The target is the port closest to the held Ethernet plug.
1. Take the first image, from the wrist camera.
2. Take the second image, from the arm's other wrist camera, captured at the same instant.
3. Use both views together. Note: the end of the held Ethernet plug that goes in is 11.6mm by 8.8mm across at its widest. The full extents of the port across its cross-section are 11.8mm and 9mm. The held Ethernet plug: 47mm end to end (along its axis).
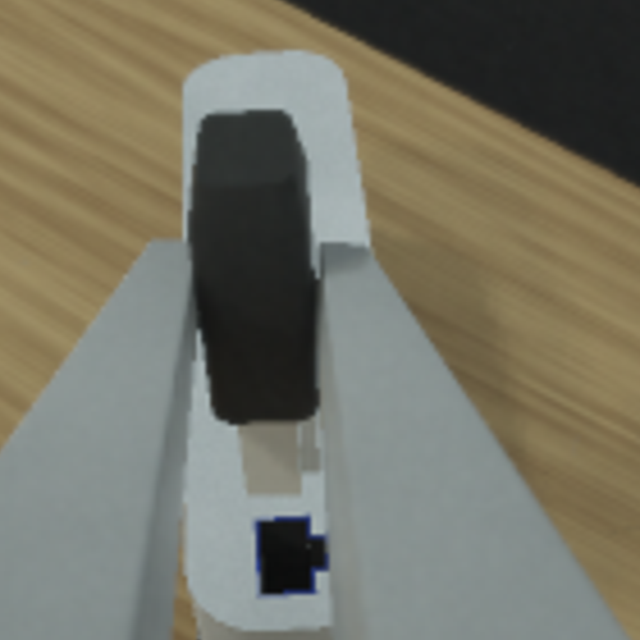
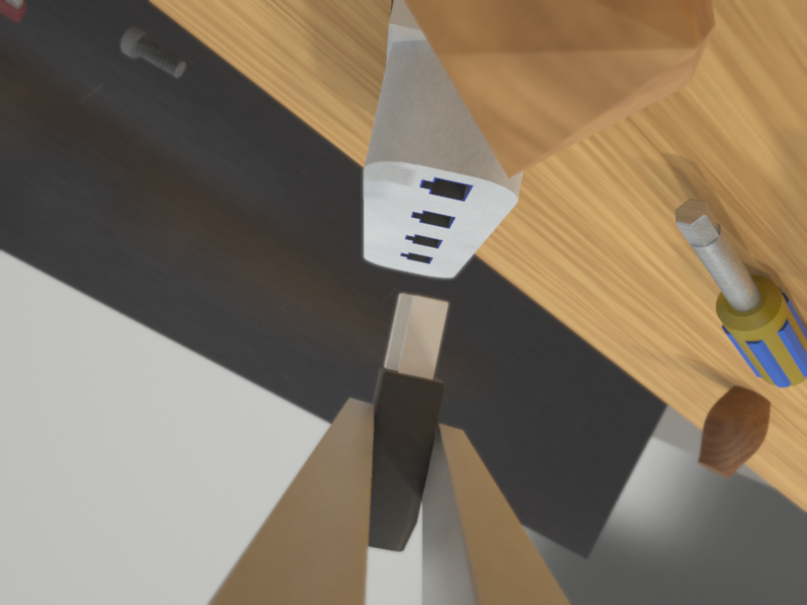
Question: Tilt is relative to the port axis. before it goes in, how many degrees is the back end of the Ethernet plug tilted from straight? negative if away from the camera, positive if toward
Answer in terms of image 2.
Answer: -5°

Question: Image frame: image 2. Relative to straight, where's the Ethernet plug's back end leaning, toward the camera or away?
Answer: It's leaning away from the camera.
